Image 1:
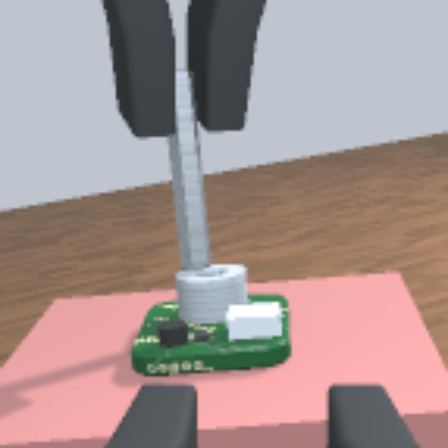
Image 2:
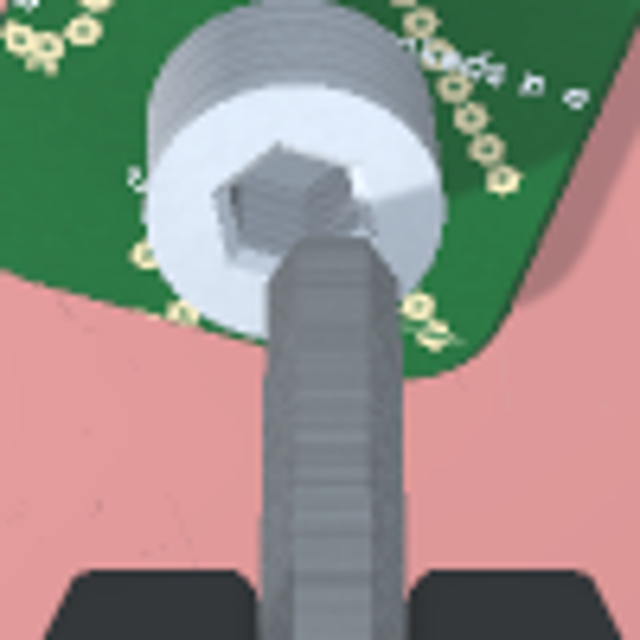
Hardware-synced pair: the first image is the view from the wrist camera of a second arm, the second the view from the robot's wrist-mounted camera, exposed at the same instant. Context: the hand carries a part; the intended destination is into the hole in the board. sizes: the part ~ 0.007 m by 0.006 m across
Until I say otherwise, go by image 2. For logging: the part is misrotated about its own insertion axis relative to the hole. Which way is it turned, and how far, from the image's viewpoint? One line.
counterclockwise 20 degrees
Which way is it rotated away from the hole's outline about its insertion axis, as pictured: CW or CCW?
CCW
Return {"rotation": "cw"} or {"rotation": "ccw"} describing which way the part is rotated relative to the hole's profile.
{"rotation": "ccw"}
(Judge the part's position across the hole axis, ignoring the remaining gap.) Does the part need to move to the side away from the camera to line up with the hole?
No
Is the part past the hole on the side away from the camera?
Yes
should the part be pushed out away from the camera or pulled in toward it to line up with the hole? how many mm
pulled in toward the camera, 3.6 mm
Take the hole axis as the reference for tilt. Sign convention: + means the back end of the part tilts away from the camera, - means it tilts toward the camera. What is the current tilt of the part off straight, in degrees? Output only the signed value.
+8
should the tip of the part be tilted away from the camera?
yes
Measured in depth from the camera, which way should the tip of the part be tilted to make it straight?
Away from the camera
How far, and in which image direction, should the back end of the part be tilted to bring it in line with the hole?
2° to the right
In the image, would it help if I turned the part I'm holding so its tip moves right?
No
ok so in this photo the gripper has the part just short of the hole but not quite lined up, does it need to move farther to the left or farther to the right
farther to the left
